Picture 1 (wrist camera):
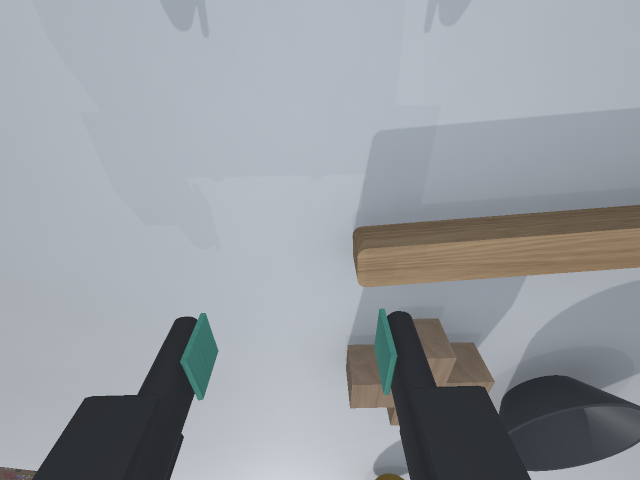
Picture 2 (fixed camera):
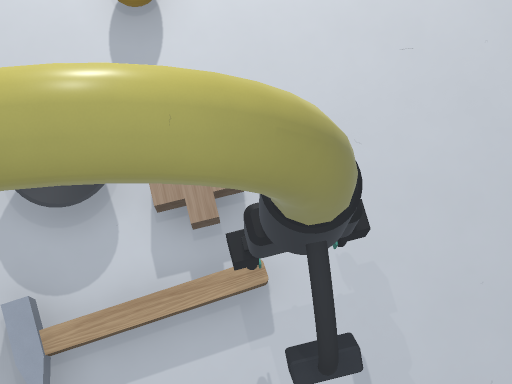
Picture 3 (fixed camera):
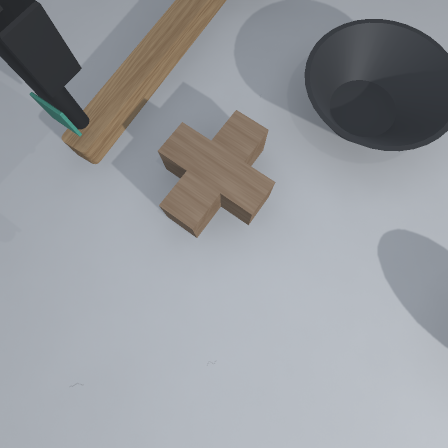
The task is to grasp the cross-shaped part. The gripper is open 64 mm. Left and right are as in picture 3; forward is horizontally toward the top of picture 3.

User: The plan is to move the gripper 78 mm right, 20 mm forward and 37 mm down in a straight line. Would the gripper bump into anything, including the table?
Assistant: Yes.
